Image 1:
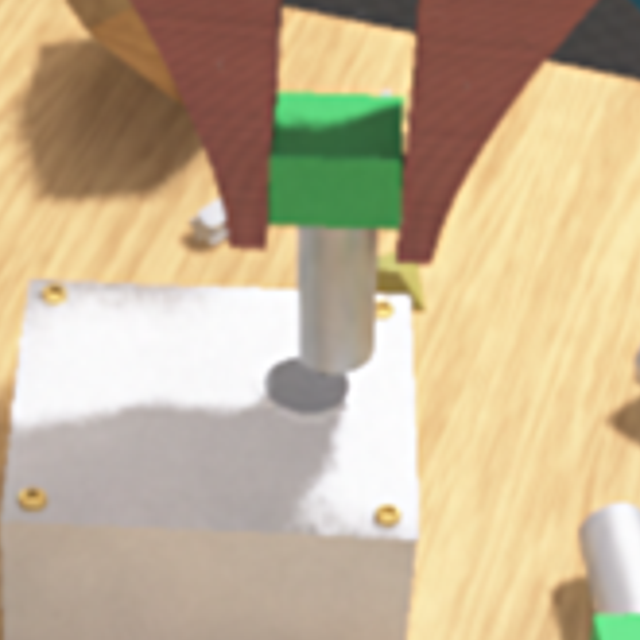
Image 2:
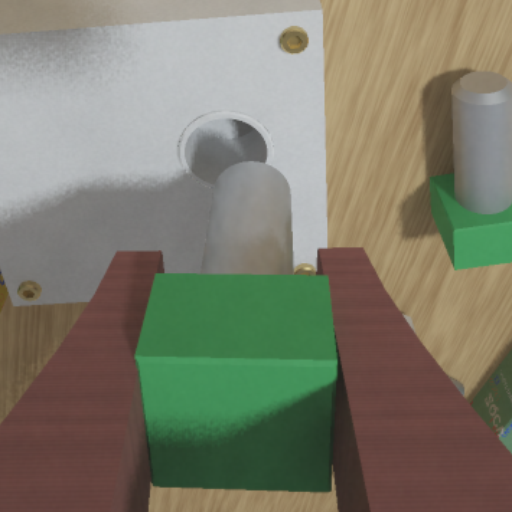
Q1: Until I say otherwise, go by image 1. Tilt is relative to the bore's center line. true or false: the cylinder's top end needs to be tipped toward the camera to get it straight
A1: true

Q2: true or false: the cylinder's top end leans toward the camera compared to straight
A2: false

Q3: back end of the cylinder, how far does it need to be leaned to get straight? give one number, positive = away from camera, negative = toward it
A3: -4°

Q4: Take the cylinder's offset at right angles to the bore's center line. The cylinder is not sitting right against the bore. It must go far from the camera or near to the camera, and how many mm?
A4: Far from the camera, by 2 mm.

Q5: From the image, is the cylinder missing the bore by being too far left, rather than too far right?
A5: No

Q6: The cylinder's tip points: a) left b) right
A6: b

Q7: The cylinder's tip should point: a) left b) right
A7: a

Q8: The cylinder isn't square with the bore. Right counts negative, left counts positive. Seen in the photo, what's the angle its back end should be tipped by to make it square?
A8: -3°
